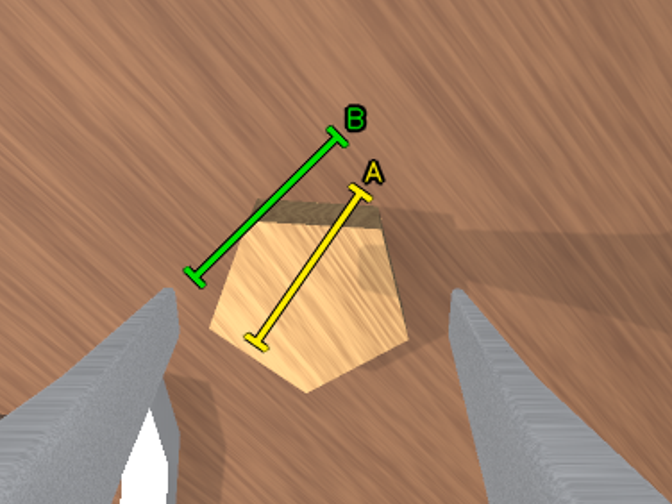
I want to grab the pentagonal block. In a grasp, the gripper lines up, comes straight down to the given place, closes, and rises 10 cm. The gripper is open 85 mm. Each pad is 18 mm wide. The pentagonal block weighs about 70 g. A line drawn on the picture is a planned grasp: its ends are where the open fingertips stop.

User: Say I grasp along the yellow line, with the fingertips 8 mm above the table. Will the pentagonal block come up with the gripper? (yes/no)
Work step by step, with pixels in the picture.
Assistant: Open fingertips: (256, 342) and (360, 192)
Way in: clear.
The fingers overlap it by 18 mm from their tips.
Width at the pads: 77 mm
Once gripped, the pads press on it about 20° from head-on.
Weight: about 70 g
Center of mass: (312, 290), 6 mm horizontally from the middle of where it's gripped
The pads can hold that.
Answer: yes
